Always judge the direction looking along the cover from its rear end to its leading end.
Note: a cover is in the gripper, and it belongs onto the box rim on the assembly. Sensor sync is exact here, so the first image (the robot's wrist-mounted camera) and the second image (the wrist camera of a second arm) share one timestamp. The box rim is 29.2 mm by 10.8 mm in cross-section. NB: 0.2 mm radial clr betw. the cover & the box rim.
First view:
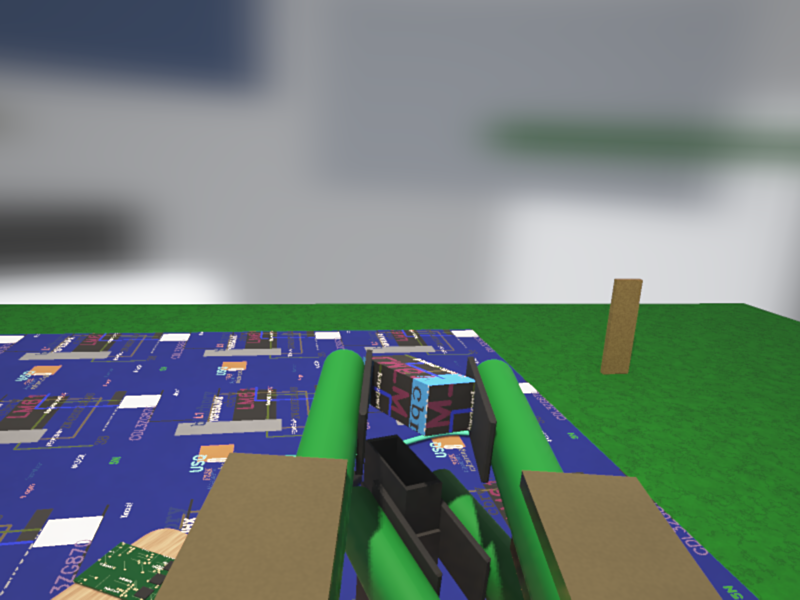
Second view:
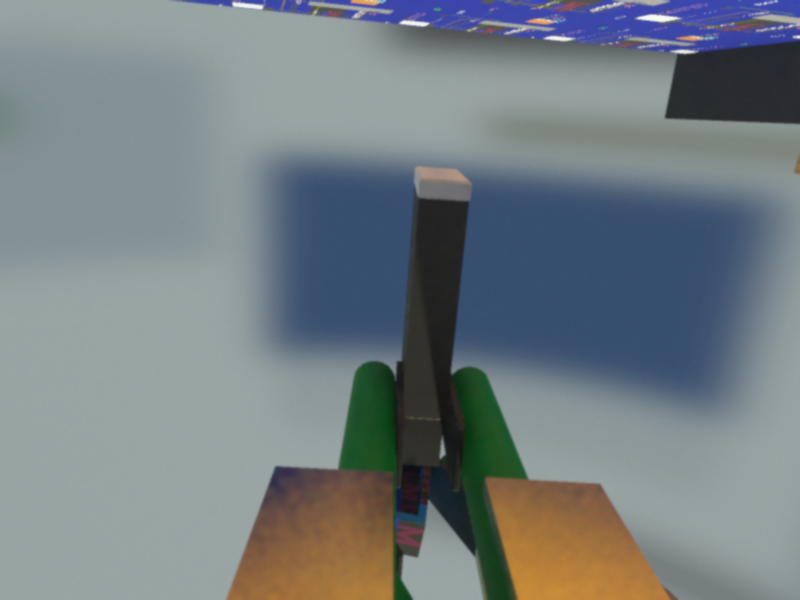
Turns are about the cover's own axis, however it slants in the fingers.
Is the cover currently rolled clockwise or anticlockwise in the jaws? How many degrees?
31 degrees anticlockwise
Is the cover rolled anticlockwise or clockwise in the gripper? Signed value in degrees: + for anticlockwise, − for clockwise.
31
